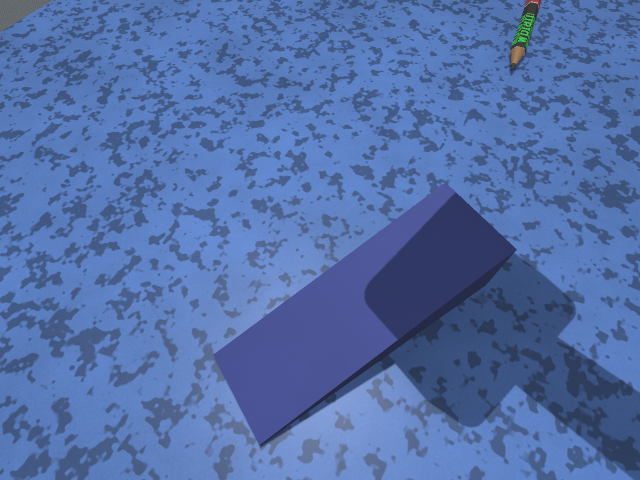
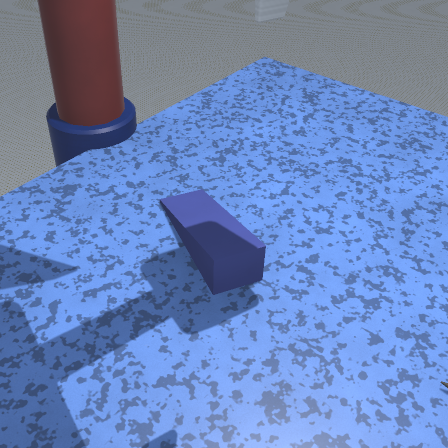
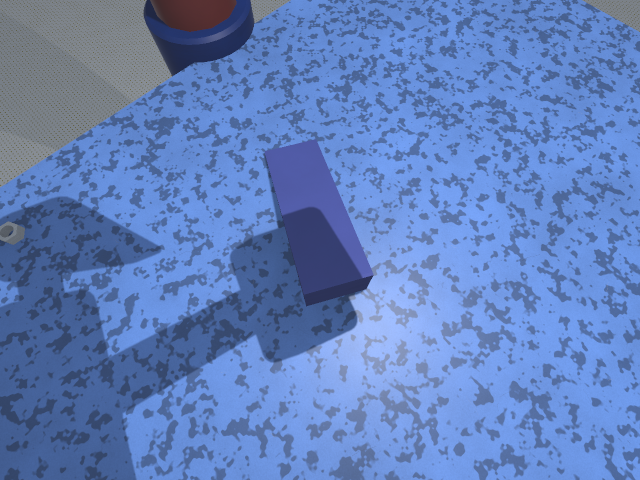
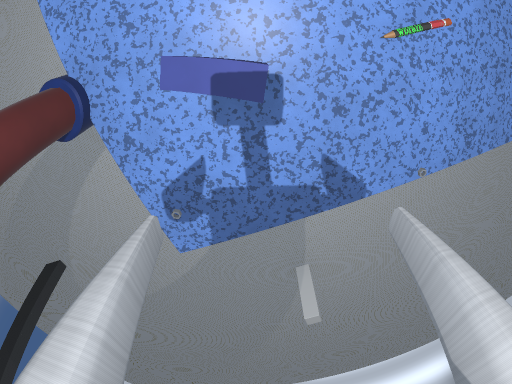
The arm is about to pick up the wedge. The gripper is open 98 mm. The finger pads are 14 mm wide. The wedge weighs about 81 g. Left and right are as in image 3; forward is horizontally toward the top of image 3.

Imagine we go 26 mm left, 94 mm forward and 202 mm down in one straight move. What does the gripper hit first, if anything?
The wedge
